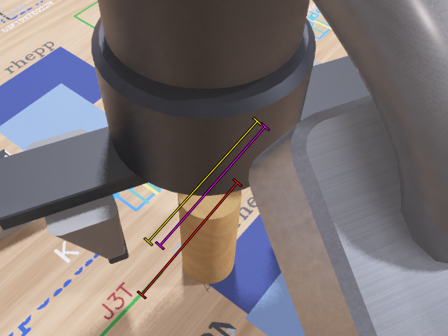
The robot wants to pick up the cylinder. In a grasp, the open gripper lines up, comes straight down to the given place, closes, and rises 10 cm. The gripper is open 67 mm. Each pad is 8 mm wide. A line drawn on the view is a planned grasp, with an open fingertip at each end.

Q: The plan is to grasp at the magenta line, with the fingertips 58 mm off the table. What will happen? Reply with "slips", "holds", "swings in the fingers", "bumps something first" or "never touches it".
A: never touches it
